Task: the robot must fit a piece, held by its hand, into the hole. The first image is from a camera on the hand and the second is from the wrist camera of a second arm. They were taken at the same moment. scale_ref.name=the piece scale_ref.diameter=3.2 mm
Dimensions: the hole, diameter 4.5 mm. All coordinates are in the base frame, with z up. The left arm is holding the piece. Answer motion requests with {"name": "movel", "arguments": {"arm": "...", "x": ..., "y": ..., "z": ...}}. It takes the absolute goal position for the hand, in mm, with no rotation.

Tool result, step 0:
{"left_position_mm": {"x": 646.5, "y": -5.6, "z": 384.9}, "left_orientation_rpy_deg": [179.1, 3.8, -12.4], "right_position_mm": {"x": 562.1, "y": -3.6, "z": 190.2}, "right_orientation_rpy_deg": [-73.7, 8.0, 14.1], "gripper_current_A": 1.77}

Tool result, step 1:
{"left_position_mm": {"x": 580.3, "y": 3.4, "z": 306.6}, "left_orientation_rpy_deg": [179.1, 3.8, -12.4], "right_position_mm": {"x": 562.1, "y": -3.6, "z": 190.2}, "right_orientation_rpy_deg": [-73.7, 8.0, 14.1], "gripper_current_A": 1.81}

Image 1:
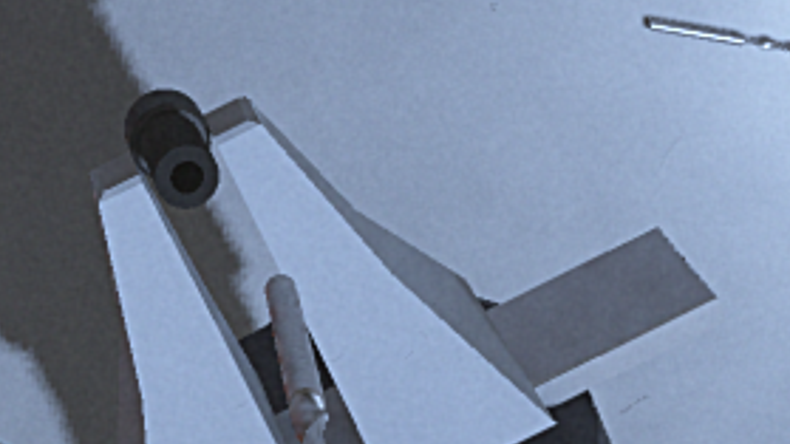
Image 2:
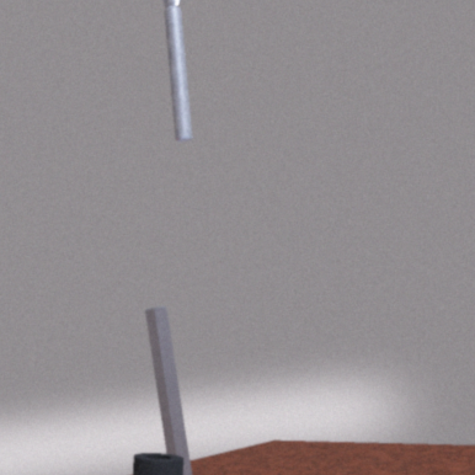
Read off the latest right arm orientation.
[-73.7, 8.0, 14.1]
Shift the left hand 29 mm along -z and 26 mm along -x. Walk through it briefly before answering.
Now at {"x": 580.3, "y": 3.4, "z": 306.6}
Move by {"x": -26.0, "y": 0.0, "z": -29.0}
x: 580.3 - 26.0 = 554.3
y: 3.4 + 0.0 = 3.4
z: 306.6 - 29.0 = 277.6
=> {"name": "movel", "arguments": {"arm": "left", "x": 554.3, "y": 3.4, "z": 277.6}}
